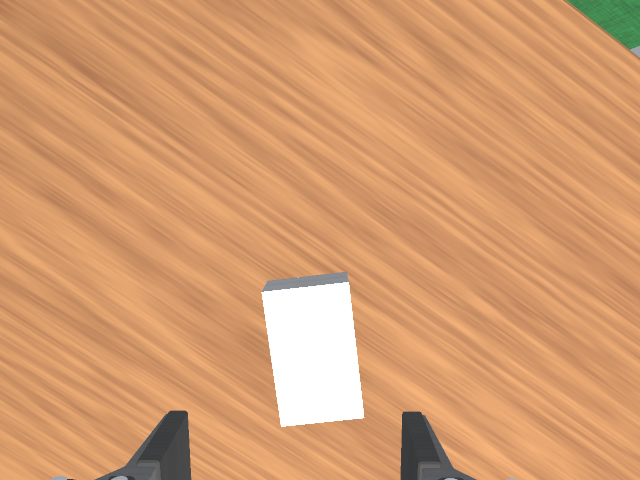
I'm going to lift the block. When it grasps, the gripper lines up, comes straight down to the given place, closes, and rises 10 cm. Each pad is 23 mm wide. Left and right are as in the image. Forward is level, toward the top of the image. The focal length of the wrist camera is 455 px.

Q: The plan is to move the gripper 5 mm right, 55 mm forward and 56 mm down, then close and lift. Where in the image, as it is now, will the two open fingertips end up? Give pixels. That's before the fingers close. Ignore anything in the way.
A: (233, 250) and (394, 249)

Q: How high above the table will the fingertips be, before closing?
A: 11 mm

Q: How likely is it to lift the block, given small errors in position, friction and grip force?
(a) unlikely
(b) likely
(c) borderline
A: a

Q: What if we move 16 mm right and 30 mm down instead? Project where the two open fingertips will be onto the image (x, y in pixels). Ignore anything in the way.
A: (252, 400) and (428, 400)

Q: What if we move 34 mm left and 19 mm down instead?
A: (114, 414) and (300, 415)

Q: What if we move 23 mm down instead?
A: (208, 409) and (390, 410)

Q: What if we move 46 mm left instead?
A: (49, 445) and (258, 446)

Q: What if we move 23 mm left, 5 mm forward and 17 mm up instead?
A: (93, 467) and (332, 468)

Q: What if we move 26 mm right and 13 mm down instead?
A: (274, 424) and (468, 425)
